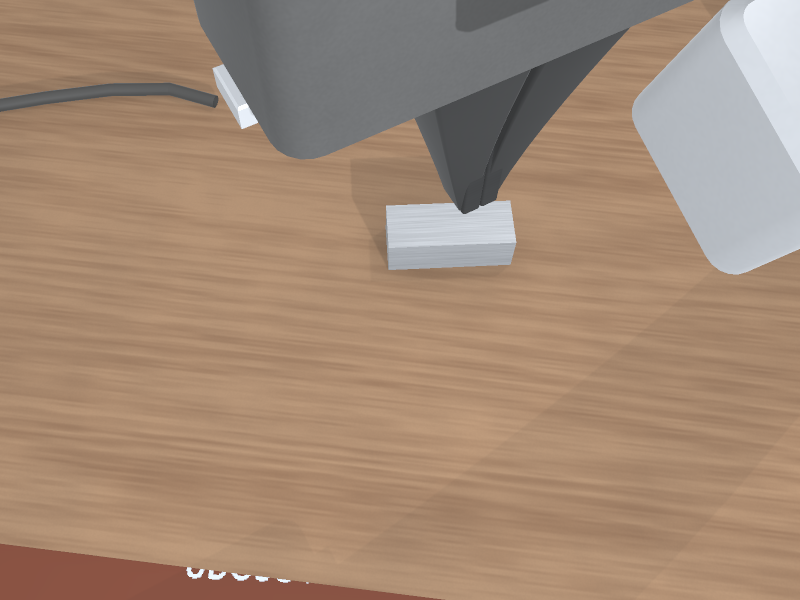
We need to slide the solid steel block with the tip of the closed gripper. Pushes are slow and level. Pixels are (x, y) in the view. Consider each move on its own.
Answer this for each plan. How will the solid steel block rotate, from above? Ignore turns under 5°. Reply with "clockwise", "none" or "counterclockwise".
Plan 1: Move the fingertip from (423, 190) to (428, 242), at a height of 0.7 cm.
counterclockwise
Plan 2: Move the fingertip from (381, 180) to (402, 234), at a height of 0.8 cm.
counterclockwise
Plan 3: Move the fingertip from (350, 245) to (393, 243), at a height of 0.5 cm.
none
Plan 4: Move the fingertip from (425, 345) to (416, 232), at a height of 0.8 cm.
clockwise
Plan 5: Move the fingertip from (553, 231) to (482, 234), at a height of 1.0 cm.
none
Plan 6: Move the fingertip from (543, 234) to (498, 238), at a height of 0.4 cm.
none
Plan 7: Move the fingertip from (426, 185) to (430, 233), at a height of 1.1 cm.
counterclockwise
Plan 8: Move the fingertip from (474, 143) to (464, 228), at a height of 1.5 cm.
clockwise
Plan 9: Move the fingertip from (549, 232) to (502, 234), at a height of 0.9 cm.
none
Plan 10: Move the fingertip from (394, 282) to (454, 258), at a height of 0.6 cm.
none
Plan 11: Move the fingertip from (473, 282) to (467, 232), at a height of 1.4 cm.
counterclockwise
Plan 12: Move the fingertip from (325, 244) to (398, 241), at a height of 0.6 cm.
none
